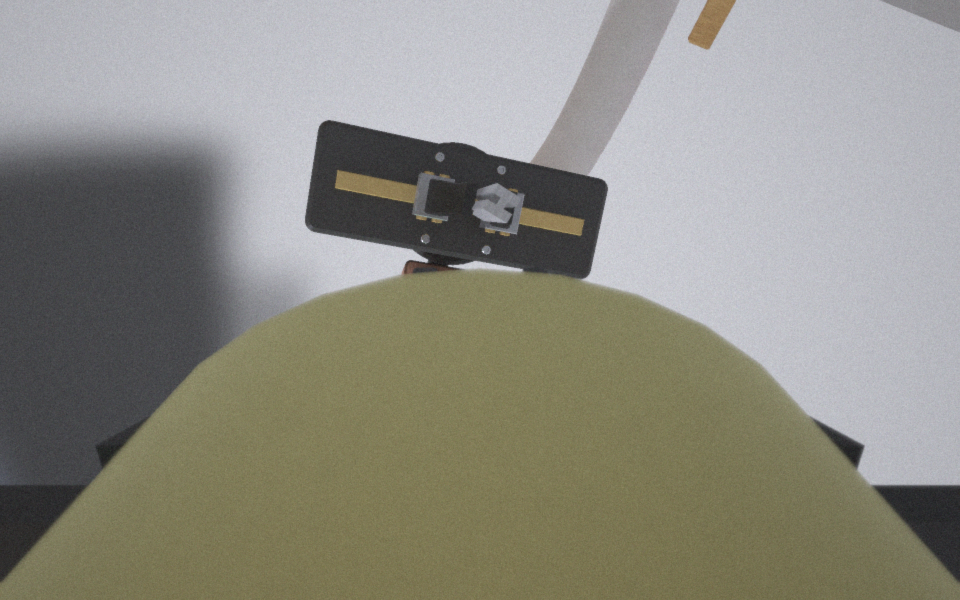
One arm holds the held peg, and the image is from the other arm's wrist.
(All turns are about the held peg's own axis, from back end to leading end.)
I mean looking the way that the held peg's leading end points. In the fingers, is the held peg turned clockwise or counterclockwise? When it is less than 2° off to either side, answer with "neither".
counterclockwise
